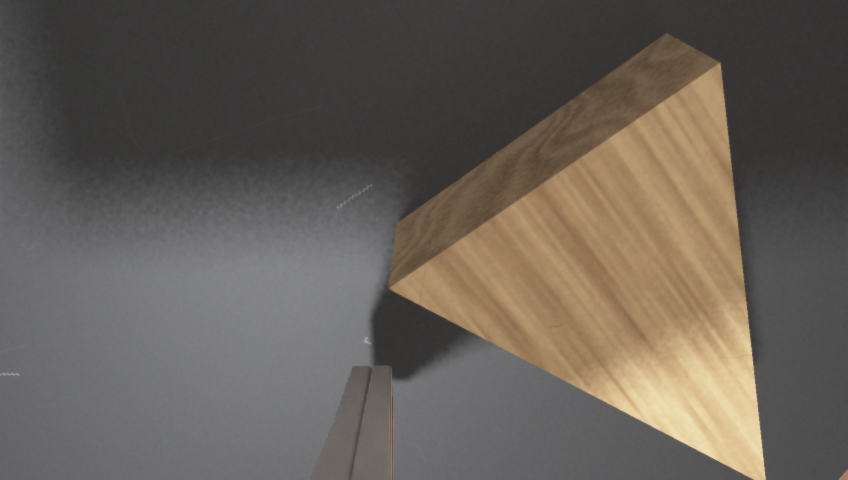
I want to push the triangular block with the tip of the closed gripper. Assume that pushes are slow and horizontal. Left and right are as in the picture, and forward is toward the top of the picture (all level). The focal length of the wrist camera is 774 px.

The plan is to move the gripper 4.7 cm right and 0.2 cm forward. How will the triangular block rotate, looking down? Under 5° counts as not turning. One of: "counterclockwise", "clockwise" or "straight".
counterclockwise
